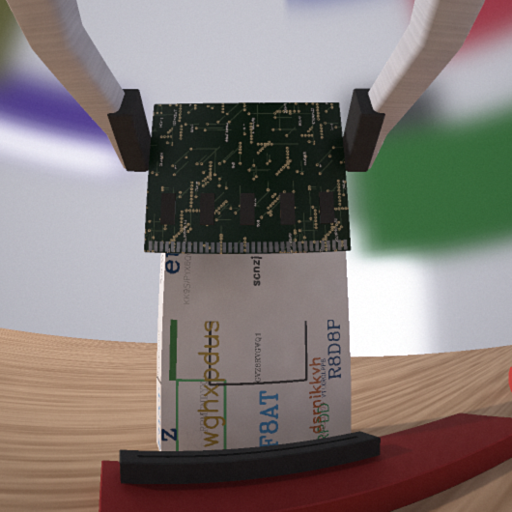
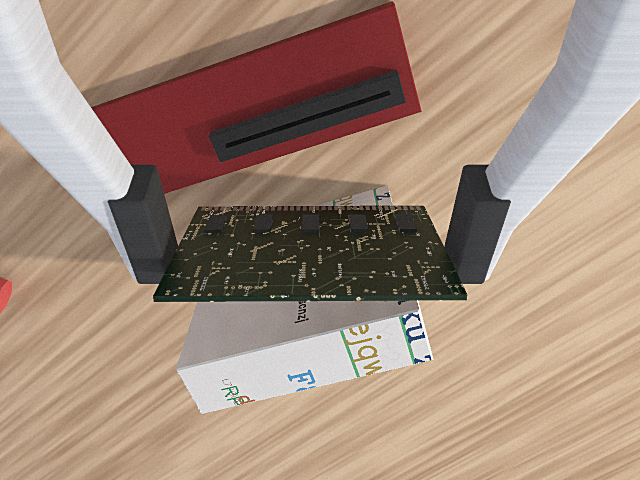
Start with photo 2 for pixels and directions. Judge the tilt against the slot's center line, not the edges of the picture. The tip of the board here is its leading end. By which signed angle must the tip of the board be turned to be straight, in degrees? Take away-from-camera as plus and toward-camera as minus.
-5°

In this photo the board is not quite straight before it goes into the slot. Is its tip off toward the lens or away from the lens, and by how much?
Away from the lens, 5°

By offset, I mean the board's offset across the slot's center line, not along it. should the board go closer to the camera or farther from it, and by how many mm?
closer to the camera, 7.7 mm

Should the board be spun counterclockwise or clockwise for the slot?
Counterclockwise

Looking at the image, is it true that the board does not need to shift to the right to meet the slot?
Yes
